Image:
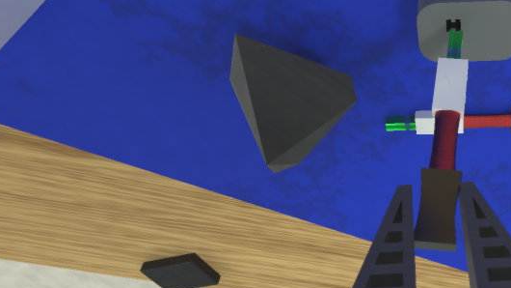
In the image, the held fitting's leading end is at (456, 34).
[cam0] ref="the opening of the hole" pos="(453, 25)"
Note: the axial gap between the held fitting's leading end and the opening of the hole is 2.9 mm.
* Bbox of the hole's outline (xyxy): [445, 19, 460, 31]
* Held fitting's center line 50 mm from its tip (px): (441, 170)
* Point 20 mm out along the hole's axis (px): (453, 65)
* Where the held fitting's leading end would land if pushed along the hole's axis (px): (456, 28)
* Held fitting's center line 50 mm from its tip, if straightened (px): (457, 150)
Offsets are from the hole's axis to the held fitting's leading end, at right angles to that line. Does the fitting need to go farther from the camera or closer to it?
Closer to the camera, by 1 mm.
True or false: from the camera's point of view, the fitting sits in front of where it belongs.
False
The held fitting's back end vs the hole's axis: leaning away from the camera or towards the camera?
Away
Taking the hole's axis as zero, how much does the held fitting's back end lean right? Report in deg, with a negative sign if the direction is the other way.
-5.0
